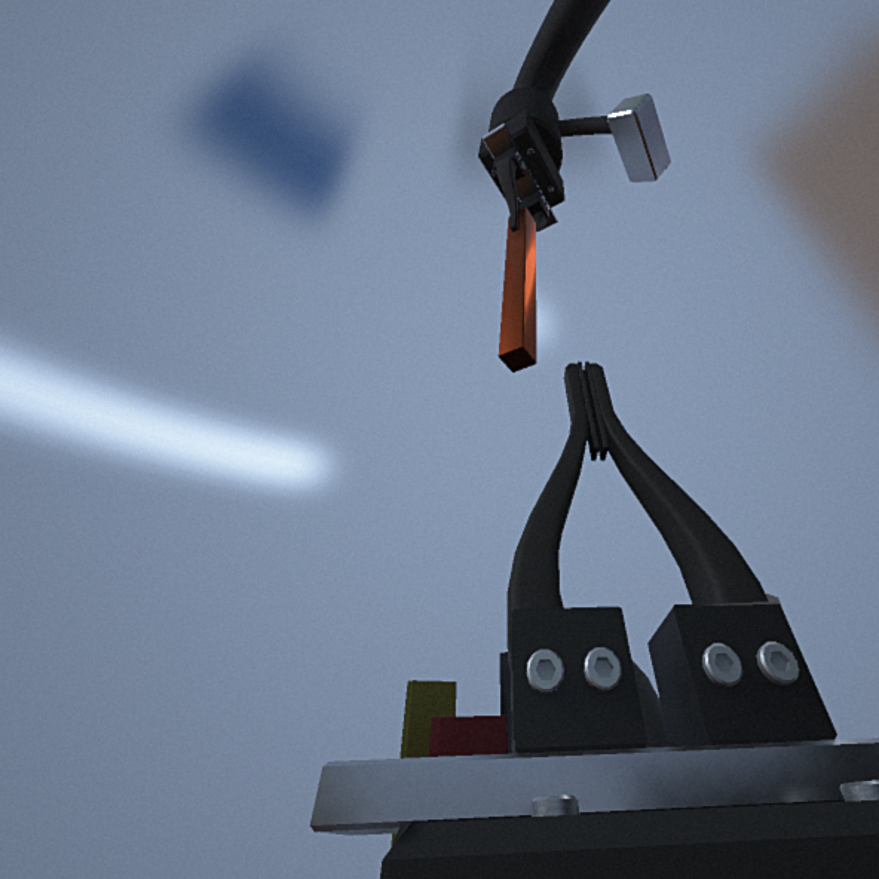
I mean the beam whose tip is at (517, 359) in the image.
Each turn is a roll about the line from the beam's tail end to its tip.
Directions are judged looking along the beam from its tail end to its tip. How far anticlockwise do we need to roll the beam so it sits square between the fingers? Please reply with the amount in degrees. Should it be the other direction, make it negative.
0
